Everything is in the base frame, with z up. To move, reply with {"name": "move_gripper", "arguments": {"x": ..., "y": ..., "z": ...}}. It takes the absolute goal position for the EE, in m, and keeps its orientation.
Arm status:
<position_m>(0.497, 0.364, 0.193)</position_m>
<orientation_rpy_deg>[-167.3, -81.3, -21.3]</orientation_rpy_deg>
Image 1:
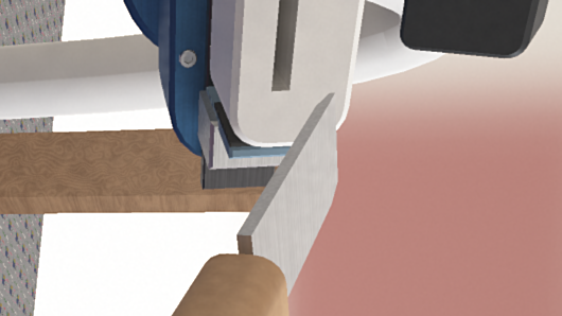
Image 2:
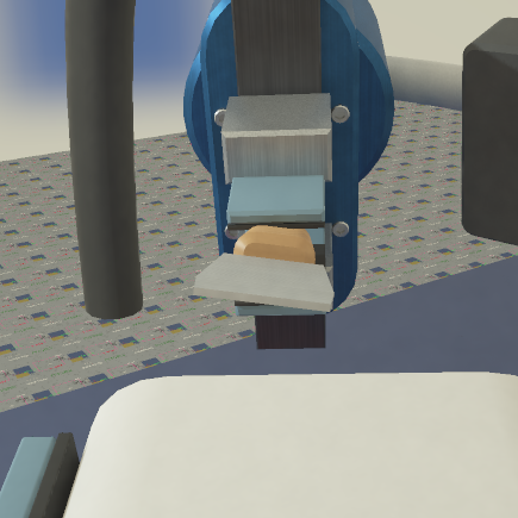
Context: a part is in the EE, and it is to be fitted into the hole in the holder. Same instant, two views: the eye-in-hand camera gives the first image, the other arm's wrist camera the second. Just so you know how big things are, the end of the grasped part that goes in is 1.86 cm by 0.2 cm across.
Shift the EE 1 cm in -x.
{"name": "move_gripper", "arguments": {"x": 0.487, "y": 0.364, "z": 0.193}}
